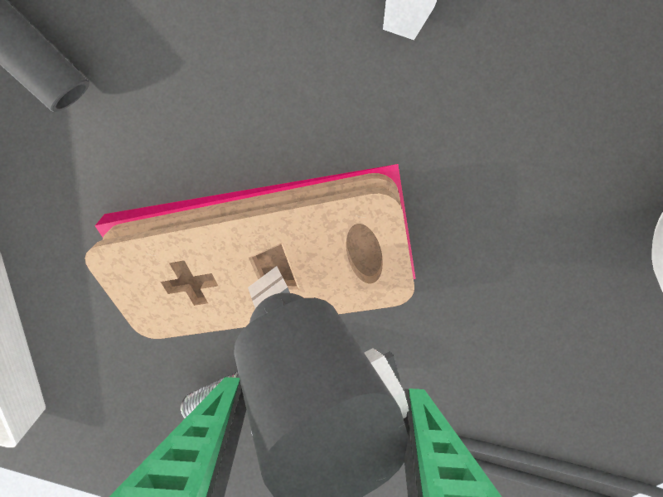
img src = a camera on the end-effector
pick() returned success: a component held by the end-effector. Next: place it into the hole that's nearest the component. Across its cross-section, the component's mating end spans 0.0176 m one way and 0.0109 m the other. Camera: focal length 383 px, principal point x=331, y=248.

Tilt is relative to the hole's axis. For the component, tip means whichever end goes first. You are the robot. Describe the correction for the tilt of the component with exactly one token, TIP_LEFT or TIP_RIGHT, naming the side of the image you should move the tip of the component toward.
TIP_RIGHT

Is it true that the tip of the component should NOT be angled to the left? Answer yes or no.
yes

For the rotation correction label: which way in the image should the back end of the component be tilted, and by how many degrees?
Left, 21°

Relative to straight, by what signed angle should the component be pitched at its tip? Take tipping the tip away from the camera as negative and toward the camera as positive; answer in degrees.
+15°

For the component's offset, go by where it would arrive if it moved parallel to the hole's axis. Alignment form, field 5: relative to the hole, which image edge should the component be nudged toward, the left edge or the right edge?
Left edge

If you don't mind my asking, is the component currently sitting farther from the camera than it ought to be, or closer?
farther
